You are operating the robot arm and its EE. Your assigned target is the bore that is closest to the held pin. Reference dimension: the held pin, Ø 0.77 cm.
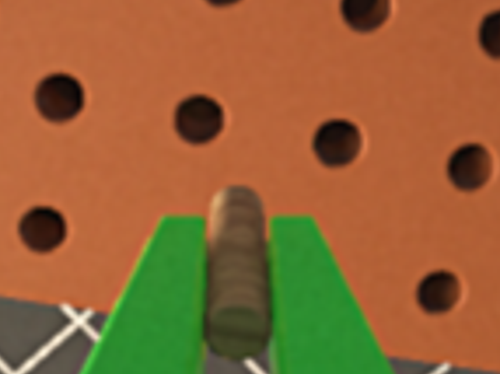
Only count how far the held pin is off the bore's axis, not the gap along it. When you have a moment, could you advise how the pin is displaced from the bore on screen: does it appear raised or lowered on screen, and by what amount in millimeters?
Lowered, 2.3 mm

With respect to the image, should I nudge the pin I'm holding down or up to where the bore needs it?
up
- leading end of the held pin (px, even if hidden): [237, 208]
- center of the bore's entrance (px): [200, 119]
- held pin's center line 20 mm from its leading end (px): [237, 258]
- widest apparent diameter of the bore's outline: 50 px
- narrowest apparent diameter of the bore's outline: 49 px
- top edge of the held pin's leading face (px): [237, 187]
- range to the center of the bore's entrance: 20.1 cm
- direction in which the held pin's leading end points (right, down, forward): [0.00, -0.38, 0.93]

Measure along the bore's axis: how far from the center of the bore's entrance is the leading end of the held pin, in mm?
Hard to tell when looking along the axis: probably 38 to 59 mm. A look from the side would settle it.
